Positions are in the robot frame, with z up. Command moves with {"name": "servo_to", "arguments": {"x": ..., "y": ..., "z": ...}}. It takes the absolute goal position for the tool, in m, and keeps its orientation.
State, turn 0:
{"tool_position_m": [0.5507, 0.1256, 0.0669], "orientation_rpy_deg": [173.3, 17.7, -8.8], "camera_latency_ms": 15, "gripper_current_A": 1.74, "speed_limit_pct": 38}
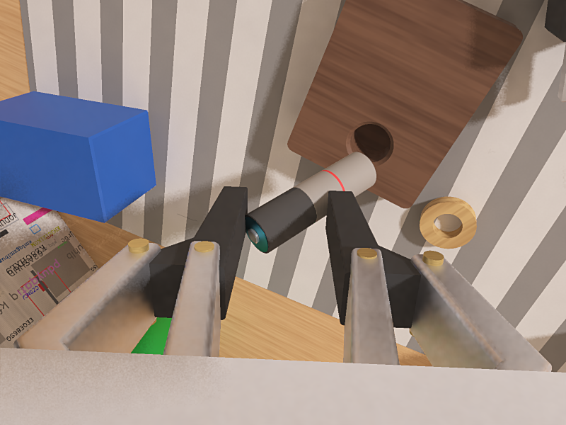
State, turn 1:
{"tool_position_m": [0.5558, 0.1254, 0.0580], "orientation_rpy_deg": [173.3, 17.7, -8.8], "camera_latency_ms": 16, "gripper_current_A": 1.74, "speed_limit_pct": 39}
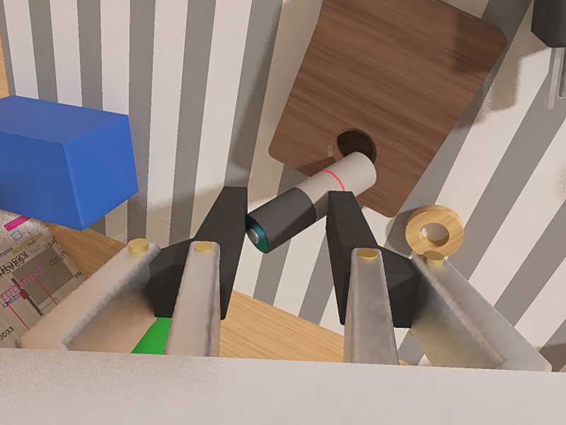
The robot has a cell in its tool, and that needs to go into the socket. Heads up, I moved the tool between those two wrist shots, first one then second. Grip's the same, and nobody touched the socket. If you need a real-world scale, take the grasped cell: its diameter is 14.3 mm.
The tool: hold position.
{"name": "servo_to", "arguments": {"x": 0.5558, "y": 0.1254, "z": 0.0580}}
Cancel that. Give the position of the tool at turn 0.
[0.5507, 0.1256, 0.0669]
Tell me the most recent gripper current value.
1.74 A
